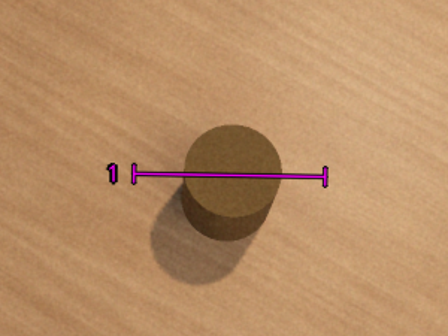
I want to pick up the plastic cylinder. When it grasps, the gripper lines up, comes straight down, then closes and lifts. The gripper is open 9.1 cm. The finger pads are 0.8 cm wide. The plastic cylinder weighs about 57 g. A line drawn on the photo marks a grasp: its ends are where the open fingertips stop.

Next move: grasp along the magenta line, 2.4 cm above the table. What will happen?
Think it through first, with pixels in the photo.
Open fingertips: (133, 173) and (325, 176)
Way in: clear.
The fingers overlap it by 1.6 cm from their tips.
Width at the pads: 4.4 cm
Once gripped, the pads press on it about 5° from head-on.
Weight: about 57 g
Center of mass: (229, 184), 0.4 cm horizontally from the middle of where it's gripped
The pads can hold that.
Answer: It's held firmly, and lifts cleanly.
